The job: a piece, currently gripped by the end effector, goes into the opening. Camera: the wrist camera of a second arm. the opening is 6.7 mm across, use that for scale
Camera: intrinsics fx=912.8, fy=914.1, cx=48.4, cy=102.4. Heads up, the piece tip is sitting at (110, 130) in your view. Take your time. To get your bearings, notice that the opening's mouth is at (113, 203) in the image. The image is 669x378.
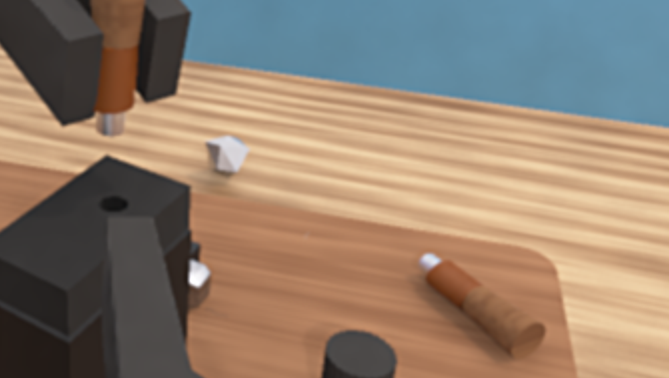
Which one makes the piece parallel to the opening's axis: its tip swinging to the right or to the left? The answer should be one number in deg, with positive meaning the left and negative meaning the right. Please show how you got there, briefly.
Tip at (110, 130)
20 mm back along its center line: (115, 43)
If it were straight, that would be at (109, 47)
The difference has a component of 5.6 px to the right
At about 4.8 px/mm, that's 5.6 / 4.8 = 1.2 mm
Its back end leans asin(1.2 / 20) = 3° that way, so its tip points to the left
Final answer: -3
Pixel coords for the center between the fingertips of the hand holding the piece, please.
(125, 70)
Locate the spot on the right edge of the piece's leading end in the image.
(124, 131)
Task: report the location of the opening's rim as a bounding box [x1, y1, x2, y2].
[98, 195, 127, 211]
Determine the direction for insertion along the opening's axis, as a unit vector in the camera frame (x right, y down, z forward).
[0.04, 0.88, 0.46]
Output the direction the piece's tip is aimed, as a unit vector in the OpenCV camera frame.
[-0.03, 0.92, 0.38]
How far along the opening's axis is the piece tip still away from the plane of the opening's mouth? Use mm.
20.5 mm
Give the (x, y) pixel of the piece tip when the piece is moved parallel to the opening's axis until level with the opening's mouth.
(110, 208)
